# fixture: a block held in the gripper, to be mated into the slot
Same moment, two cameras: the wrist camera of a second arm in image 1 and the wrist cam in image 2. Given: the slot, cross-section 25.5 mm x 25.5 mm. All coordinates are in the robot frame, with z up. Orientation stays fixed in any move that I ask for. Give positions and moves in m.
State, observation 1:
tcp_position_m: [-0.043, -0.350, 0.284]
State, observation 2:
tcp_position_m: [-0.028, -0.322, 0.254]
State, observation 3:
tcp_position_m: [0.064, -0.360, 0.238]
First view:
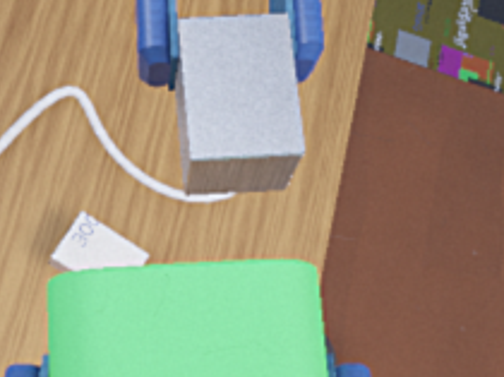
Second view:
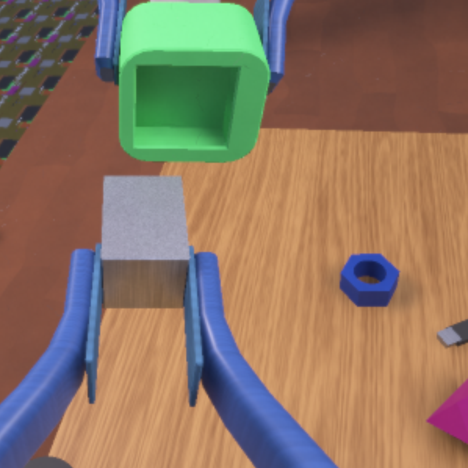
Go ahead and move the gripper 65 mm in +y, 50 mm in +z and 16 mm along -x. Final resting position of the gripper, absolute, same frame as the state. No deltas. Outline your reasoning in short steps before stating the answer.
Now at [0.064, -0.360, 0.238]
Move by [-0.016, 0.065, 0.050]
x: 0.064 - 0.016 = 0.048
y: -0.360 + 0.065 = -0.295
z: 0.238 + 0.050 = 0.288
Answer: [0.048, -0.295, 0.288]
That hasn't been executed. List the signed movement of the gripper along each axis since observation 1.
[0.107, -0.010, -0.046]
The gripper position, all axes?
[0.064, -0.360, 0.238]
